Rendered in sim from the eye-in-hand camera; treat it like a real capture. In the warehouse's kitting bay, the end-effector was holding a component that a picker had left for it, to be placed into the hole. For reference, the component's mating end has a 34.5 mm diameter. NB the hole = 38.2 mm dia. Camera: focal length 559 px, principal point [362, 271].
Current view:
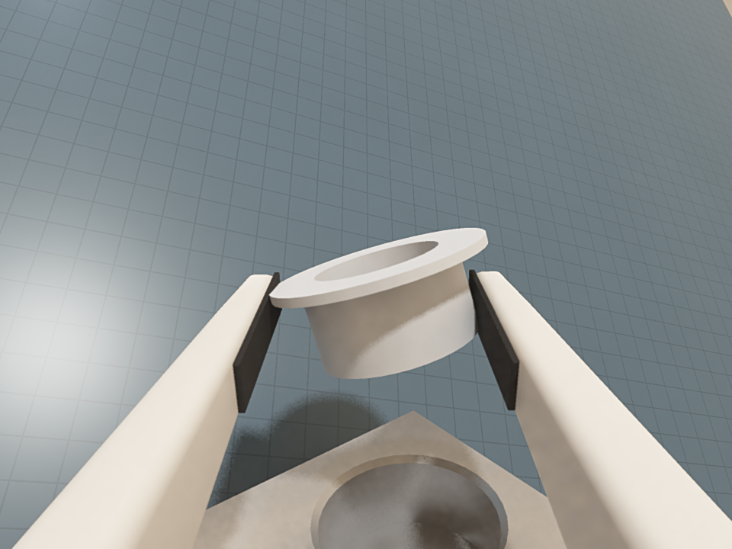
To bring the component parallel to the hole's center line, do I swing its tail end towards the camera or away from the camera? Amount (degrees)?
9° towards

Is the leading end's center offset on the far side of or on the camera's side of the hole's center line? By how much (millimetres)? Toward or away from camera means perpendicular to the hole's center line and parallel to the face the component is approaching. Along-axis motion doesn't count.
14.7 mm to the far side

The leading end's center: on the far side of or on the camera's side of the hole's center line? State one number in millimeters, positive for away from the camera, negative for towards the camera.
14.7

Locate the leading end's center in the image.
[400, 343]

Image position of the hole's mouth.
[407, 516]

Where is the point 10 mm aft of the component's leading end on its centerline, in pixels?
[387, 300]

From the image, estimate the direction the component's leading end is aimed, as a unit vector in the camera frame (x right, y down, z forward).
[0.28, 0.95, 0.16]

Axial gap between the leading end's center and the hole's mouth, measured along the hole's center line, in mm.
32.8 mm

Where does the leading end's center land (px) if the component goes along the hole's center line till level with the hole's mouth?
[406, 470]

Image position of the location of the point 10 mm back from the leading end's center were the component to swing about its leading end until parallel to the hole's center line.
[397, 300]
